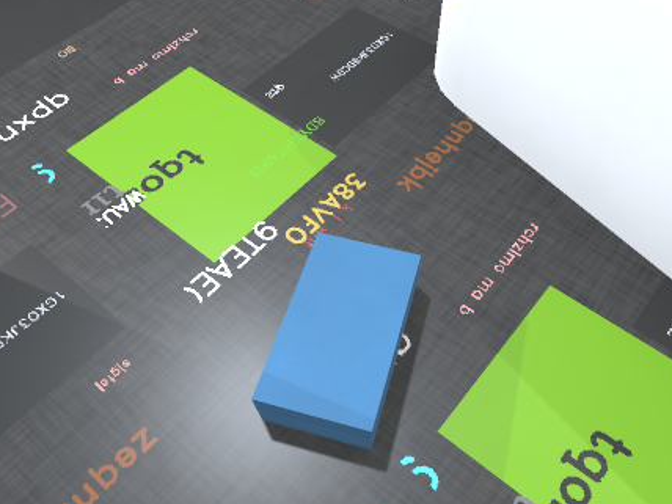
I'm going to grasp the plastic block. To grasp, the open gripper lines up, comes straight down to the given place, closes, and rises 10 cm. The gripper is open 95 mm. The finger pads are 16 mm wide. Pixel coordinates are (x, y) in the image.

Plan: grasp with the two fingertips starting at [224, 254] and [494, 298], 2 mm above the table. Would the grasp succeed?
Yes.
